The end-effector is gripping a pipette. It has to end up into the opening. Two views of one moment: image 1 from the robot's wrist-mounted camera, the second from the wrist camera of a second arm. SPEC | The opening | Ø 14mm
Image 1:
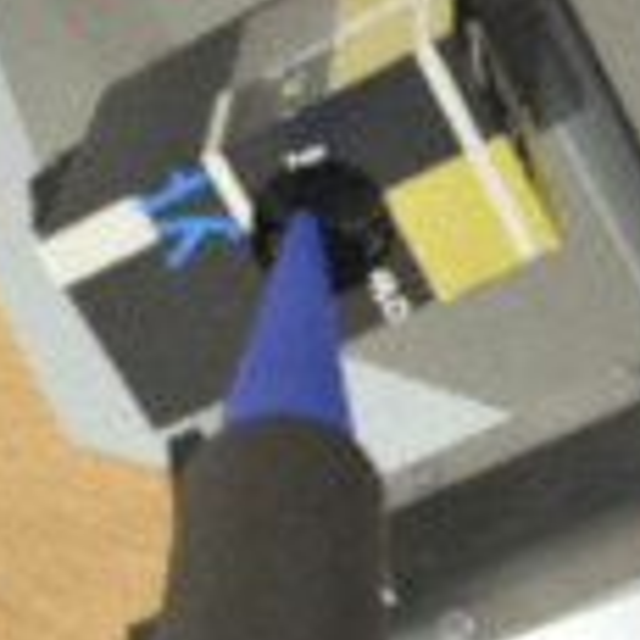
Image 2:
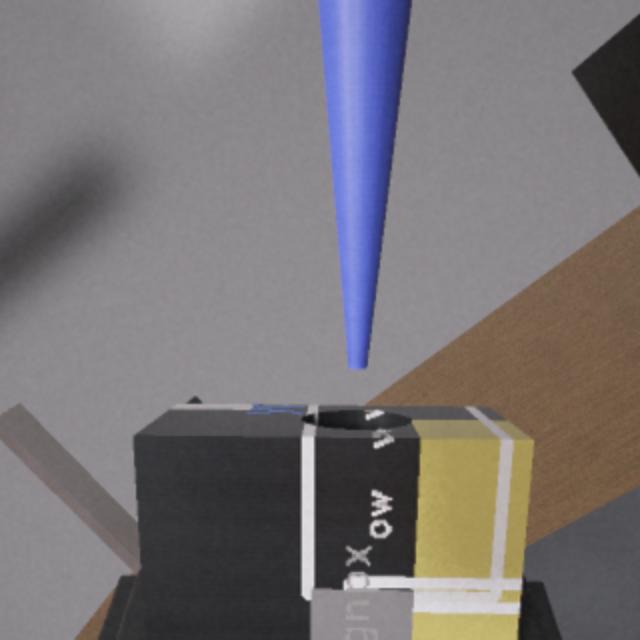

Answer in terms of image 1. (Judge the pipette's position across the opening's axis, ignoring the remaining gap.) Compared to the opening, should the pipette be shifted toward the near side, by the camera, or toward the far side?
Toward the far side, 2.7 mm.
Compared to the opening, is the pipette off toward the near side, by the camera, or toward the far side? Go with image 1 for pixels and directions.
Toward the near side, 2.7 mm.
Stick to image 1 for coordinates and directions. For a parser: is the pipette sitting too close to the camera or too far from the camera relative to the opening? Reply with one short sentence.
It is too close to the camera.
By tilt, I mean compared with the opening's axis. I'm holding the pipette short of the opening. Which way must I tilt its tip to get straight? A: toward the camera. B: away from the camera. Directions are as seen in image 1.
B
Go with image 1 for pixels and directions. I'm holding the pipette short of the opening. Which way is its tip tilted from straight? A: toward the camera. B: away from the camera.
A
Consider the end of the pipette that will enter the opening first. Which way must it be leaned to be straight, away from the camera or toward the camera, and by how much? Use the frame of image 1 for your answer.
Away from the camera, 2°
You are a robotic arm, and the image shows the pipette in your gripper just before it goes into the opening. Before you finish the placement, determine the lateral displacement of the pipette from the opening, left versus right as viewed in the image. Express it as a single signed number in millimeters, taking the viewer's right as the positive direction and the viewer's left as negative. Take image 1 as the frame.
-1.7 mm
